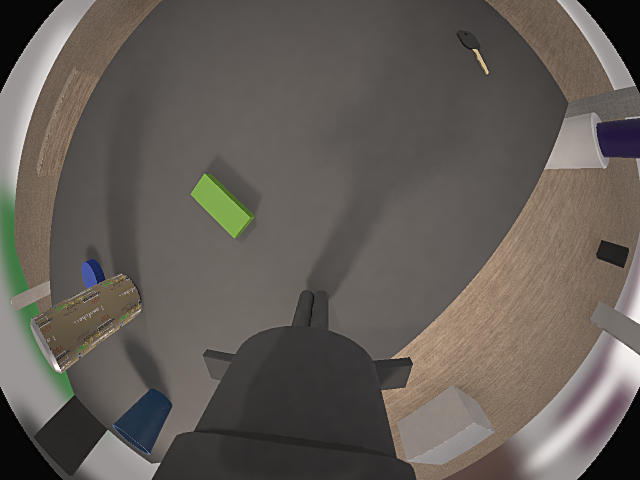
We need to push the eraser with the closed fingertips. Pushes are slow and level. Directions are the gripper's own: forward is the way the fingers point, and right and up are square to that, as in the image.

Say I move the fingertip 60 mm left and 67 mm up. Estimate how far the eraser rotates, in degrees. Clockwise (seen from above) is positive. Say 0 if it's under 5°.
0

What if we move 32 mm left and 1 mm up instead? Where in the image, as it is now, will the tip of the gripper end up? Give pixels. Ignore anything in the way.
(273, 299)

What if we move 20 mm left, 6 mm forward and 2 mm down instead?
(289, 299)
